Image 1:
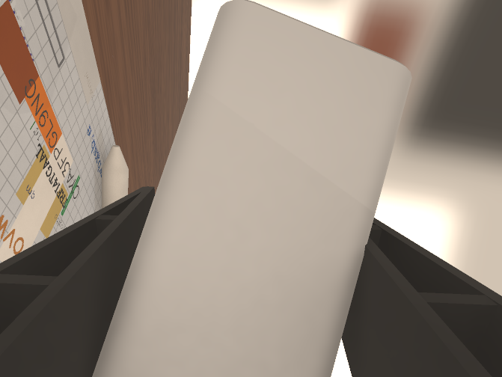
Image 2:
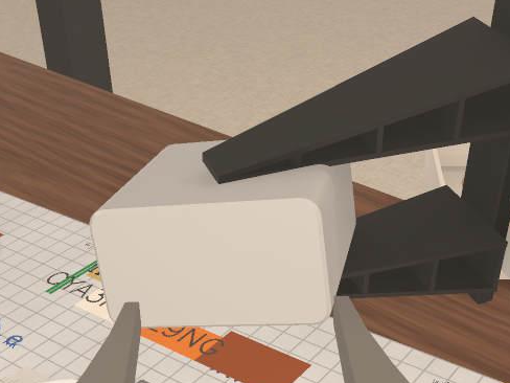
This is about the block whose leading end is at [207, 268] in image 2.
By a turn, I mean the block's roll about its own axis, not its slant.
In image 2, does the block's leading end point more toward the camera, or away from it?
toward

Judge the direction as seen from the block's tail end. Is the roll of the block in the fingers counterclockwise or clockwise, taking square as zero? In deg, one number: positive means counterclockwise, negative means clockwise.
-10
